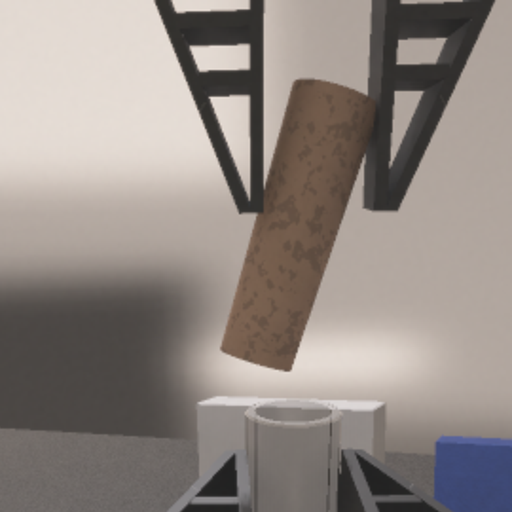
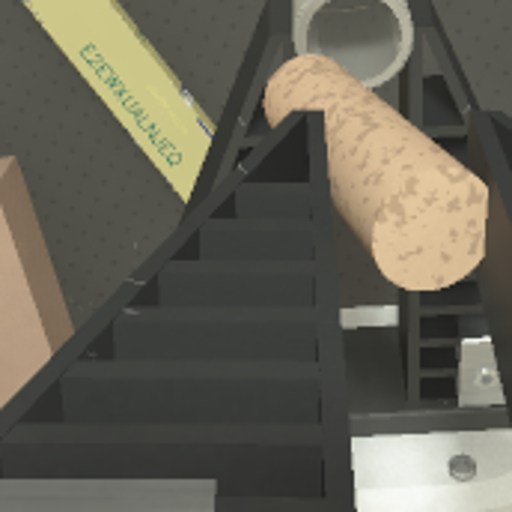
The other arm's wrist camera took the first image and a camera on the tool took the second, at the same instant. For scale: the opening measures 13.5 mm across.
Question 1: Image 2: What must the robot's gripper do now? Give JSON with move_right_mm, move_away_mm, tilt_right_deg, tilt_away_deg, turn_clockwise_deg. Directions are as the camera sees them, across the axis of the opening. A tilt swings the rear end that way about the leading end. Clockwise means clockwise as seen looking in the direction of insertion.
{"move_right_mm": 7.0, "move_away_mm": -3.7, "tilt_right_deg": -18, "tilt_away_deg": 4, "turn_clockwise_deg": 0}
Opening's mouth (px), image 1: (293, 410)
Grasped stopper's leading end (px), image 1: (255, 359)
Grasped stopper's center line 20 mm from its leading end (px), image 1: (292, 238)
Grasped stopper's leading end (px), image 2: (307, 98)
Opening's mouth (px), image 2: (353, 38)
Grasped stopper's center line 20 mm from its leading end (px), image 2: (360, 153)
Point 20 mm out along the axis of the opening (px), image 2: (362, 101)
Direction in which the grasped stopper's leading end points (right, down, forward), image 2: [-0.30, -0.34, 0.89]
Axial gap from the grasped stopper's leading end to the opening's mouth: 10.1 mm
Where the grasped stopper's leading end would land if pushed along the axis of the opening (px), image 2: (306, 67)
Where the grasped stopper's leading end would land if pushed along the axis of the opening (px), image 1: (255, 418)
